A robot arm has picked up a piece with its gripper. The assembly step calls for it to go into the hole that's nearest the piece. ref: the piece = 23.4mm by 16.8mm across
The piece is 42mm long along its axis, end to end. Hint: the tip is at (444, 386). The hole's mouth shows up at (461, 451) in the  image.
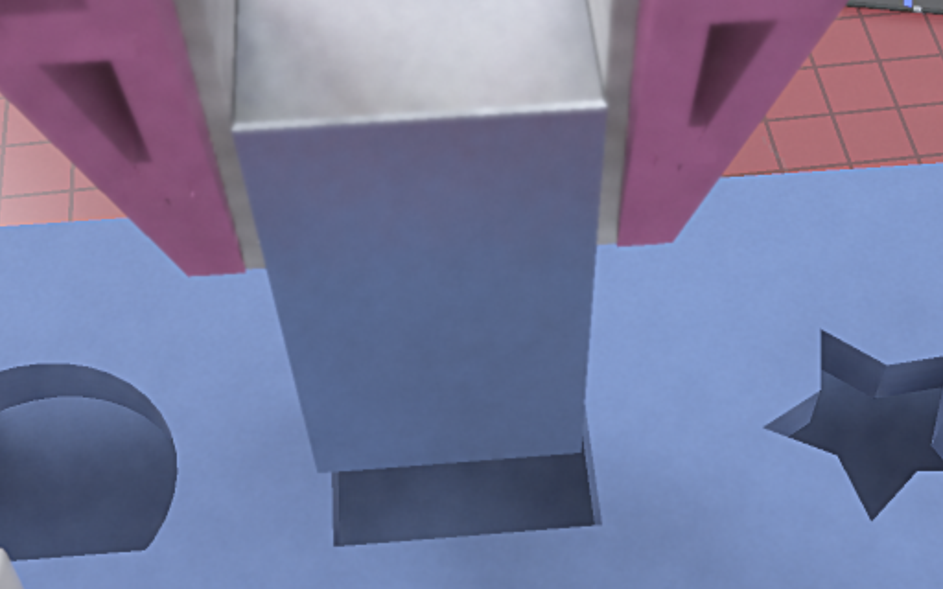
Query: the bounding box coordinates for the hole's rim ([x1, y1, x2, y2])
[329, 362, 602, 547]

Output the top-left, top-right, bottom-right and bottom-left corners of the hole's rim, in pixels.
(329, 381), (579, 362), (602, 525), (333, 547)

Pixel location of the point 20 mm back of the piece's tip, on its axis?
(432, 243)

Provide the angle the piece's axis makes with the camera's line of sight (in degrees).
35°

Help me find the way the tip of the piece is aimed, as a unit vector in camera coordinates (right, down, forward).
[-0.01, 0.52, 0.85]

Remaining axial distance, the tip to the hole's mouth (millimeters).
11.4 mm

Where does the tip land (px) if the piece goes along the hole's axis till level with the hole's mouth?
(449, 451)

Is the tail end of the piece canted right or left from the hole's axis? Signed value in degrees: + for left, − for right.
0

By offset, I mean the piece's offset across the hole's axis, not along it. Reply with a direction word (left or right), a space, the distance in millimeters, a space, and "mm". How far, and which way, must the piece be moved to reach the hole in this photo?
right 1.2 mm

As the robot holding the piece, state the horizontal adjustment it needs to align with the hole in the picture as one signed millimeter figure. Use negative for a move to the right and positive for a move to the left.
-1.2 mm

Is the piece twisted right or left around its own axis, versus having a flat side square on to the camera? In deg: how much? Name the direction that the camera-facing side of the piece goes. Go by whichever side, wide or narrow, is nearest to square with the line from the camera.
0°
